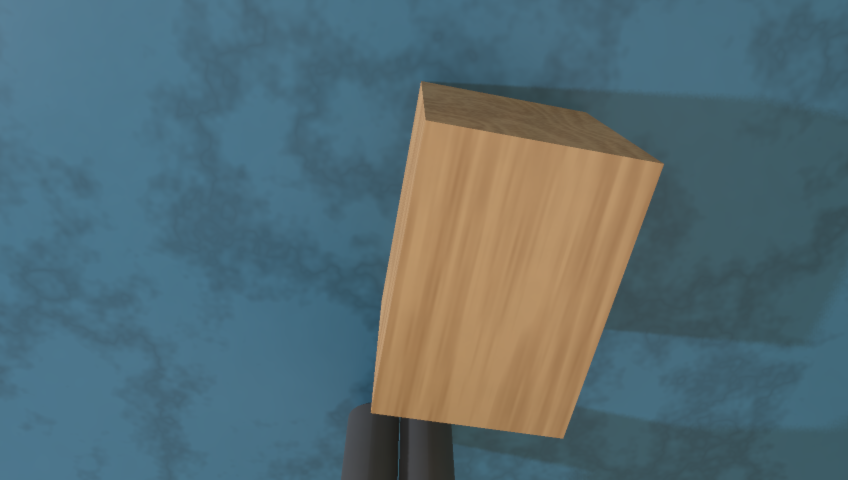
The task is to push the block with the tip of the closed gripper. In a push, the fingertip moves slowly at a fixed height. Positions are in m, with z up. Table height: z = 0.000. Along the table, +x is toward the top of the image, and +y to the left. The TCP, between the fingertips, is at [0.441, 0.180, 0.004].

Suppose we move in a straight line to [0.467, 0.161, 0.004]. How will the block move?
It slides, and turns counterclockwise by about 15° (seen from above).

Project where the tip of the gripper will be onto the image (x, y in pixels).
[496, 311]
